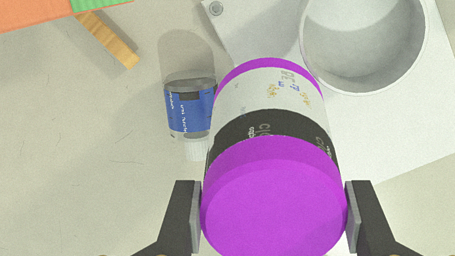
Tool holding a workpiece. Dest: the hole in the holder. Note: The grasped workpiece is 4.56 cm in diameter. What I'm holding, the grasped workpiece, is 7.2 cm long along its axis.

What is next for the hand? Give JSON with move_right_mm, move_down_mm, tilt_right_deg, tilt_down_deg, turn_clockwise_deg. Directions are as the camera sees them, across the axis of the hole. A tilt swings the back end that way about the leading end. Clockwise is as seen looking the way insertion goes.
{"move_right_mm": 37.4, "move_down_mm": -29.1, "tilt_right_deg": -3, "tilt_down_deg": -11, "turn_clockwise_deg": 0}
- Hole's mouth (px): x=363, y=34
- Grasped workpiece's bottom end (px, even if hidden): x=268, y=106
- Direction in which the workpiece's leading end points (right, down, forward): [0.00, -0.60, 0.80]
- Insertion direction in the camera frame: [0.05, -0.43, 0.90]
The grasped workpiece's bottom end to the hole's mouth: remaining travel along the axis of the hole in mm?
Hard to tell when looking along the axis: roughly 0 to 10 mm. A look from the side would settle it.
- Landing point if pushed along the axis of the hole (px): x=268, y=103
